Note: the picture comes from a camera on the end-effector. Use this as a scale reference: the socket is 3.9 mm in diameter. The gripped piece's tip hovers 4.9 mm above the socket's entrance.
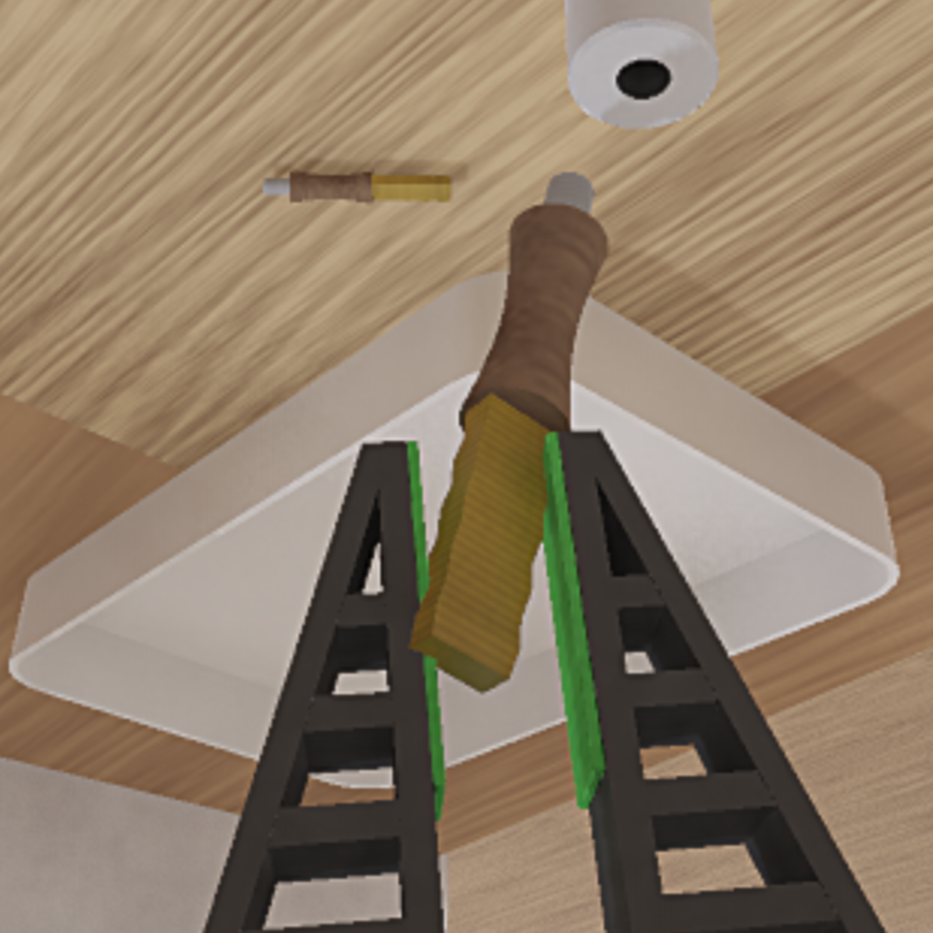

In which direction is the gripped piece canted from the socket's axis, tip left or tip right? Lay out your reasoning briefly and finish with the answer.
Tip at (571, 189)
30 mm back along its center line: (495, 508)
If it were straight, that would be at (585, 550)
The difference has a component of 84.8 px left
At about 16.48 px/mm, that's 84.8 / 16.48 = 5.1 mm
Its tail end leans asin(5.1 / 30) = 10° that way, so its tip points right
So: Right
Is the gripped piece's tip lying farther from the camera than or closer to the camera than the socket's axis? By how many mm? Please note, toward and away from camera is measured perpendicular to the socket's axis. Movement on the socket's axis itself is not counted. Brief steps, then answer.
Tip at (571, 189), socket at (643, 79)
Gap along the axis ≈ 4.9 mm
Pushed straight in, it lands at (569, 142)
Its miss has a component of 57.0 px farther from the camera
Scale that way ≈ 9.56 px/mm
Offset = 57.0 / 9.56 = 6.0 mm
So: Farther, 6.0 mm
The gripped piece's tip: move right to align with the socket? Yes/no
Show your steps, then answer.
Tip at (571, 189), socket at (643, 79)
Gap along the axis ≈ 4.9 mm
Pushed straight in, it lands at (569, 142)
Its miss has a component of 78.1 px left
Scale that way ≈ 13.44 px/mm
Offset = 78.1 / 13.44 = 5.8 mm
So: Yes
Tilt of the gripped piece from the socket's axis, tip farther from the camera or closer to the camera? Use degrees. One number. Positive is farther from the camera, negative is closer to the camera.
8
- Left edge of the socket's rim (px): (616, 81)
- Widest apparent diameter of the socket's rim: 54 px
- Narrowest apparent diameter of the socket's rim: 39 px
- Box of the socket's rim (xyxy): [616, 59, 670, 98]
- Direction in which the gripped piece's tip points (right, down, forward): [0.20, -0.68, 0.71]
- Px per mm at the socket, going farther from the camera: 10.0
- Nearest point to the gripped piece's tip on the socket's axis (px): (647, 127)
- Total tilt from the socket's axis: 13°
